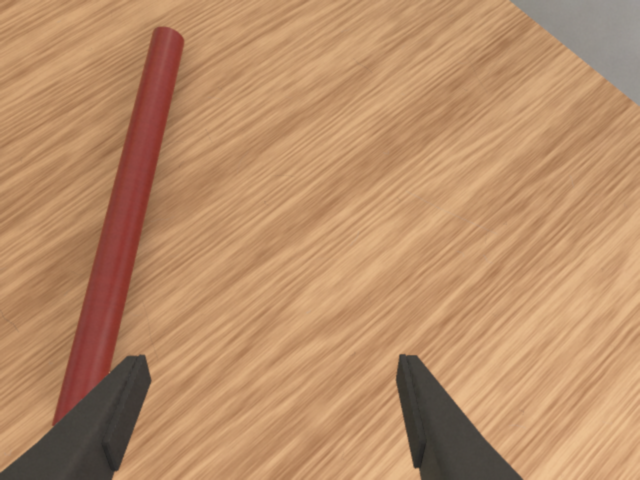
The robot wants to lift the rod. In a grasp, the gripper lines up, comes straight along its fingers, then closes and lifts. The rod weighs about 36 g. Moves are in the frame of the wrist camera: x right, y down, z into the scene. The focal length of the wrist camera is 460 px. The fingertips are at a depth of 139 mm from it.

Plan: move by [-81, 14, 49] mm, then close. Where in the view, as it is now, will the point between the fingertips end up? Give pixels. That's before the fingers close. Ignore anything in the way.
[88, 367]

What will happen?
It's held firmly, and lifts cleanly.

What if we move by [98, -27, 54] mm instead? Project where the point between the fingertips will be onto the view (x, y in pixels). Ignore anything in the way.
[520, 267]

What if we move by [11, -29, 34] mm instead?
[311, 264]

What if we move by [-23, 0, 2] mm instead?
[200, 365]

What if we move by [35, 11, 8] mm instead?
[386, 394]

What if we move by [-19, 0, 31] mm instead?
[231, 343]

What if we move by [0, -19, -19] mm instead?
[266, 315]
